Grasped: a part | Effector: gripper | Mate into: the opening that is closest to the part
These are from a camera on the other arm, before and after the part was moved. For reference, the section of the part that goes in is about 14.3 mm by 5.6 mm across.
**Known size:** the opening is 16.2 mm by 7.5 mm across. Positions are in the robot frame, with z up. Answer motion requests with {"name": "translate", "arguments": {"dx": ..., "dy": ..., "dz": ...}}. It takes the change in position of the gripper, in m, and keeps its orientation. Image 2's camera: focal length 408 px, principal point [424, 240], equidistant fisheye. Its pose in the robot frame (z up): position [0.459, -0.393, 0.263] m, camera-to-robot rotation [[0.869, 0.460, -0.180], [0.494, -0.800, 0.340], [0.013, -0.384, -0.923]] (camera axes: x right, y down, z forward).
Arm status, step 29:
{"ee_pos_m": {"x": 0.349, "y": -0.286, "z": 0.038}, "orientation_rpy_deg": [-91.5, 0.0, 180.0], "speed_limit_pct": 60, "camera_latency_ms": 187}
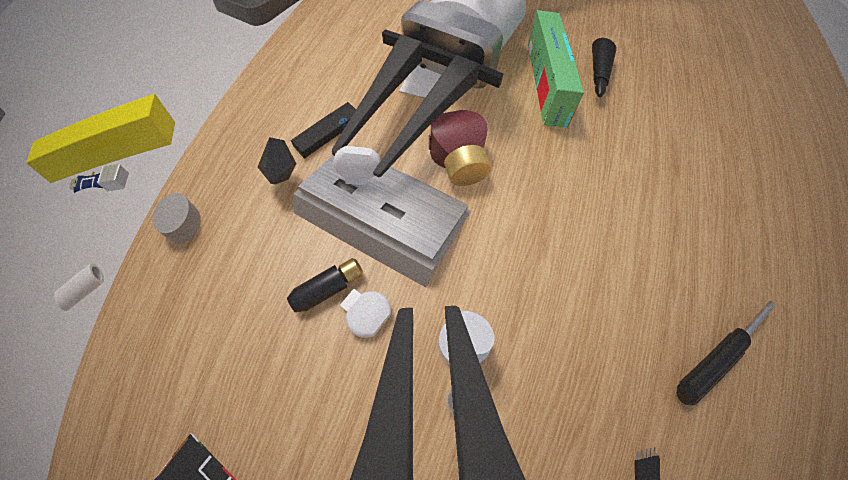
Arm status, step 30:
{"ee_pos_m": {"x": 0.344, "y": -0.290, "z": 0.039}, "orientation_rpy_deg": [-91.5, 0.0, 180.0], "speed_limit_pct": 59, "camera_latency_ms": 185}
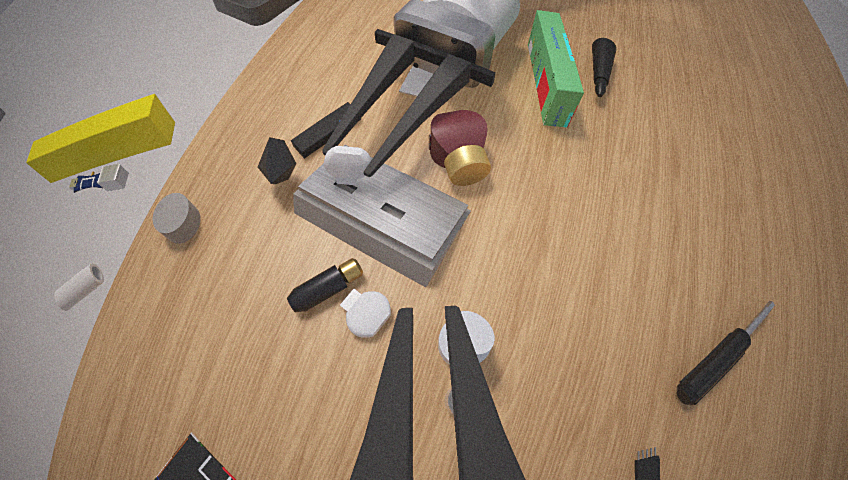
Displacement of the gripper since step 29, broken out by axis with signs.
{"x": -0.005, "y": -0.004, "z": 0.001}
